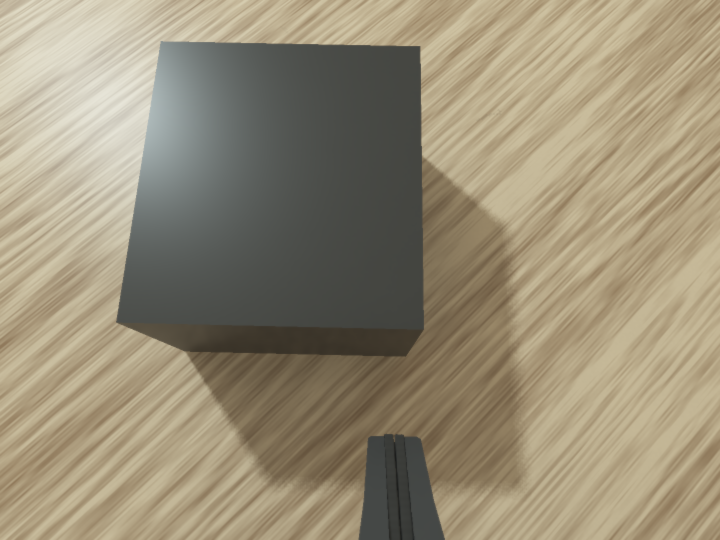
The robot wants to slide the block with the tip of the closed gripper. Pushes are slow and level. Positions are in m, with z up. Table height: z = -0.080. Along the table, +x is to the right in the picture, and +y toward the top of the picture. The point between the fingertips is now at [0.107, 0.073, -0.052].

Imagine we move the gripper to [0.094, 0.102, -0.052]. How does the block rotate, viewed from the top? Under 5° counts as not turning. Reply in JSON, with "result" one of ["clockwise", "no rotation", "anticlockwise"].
{"result": "no rotation"}

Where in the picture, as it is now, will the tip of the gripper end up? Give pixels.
[324, 294]
